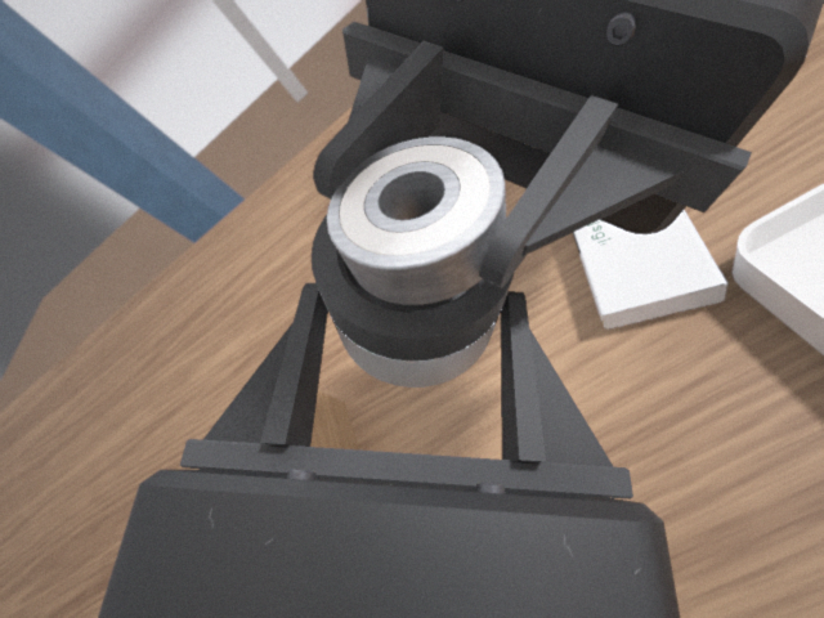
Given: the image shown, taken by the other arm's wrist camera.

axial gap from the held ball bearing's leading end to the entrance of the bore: 0.0093 m

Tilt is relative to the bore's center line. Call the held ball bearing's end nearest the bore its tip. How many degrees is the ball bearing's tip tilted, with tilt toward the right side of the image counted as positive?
13°

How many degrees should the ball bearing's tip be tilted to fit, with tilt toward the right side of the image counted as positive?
-13°

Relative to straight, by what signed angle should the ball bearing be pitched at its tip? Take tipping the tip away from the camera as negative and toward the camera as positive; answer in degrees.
-3°

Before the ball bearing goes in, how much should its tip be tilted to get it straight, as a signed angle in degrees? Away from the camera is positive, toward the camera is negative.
+3°
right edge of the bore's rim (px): (485,244)
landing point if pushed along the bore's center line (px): (424,262)
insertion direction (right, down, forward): [0.02, 0.49, 0.87]

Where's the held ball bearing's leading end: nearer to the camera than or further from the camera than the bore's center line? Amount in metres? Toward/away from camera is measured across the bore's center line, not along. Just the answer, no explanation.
0.0051 m nearer

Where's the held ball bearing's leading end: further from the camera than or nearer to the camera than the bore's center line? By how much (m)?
0.0051 m nearer
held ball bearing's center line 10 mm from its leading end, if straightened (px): (424,202)
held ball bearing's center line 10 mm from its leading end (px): (413,201)
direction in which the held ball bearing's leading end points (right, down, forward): [0.24, 0.51, 0.82]
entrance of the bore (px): (413,245)
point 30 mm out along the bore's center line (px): (409,135)
